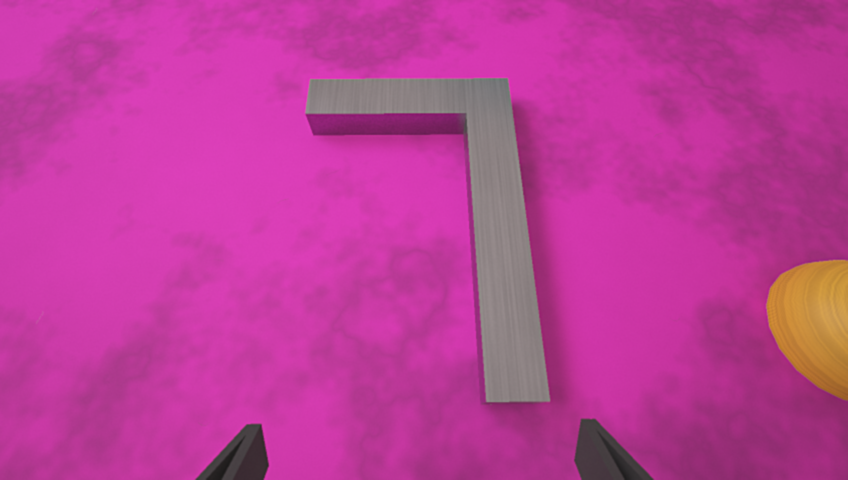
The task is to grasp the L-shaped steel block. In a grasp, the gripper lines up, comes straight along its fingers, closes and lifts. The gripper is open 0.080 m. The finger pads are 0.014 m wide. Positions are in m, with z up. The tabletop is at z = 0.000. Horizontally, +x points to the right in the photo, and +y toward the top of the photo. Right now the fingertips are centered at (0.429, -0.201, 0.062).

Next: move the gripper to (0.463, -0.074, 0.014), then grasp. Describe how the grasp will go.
It's held firmly, and lifts cleanly.
